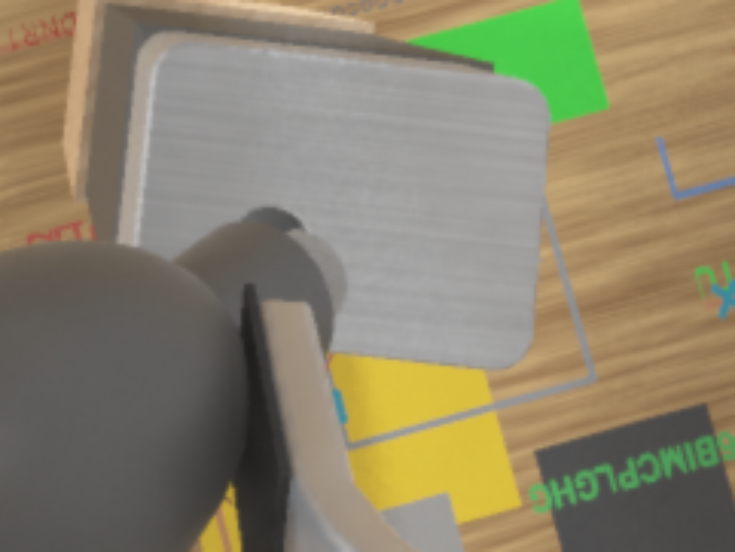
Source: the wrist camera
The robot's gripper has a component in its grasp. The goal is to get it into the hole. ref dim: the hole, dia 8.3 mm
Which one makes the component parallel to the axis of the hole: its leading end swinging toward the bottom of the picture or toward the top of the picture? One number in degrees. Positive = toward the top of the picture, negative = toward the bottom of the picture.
-3.5

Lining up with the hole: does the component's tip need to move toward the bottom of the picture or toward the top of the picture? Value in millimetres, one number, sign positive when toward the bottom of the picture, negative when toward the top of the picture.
1.5

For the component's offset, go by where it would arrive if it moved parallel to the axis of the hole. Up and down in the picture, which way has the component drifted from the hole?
Up

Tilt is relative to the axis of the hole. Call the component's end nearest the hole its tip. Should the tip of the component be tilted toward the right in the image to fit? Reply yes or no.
no

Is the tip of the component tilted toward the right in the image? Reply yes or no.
yes
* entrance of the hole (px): [270, 250]
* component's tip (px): [305, 276]
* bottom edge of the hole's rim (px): [271, 292]
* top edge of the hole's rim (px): [270, 207]
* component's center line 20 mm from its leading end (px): [194, 341]
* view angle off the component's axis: 29.4°

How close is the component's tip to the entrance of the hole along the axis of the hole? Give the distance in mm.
Can't tell exactly from nearly end-on: probably 10 to 26 mm. A side view would settle it.
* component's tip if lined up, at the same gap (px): [306, 294]
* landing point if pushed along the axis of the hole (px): [269, 234]
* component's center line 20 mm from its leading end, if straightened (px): [358, 337]
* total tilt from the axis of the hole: 35.9°
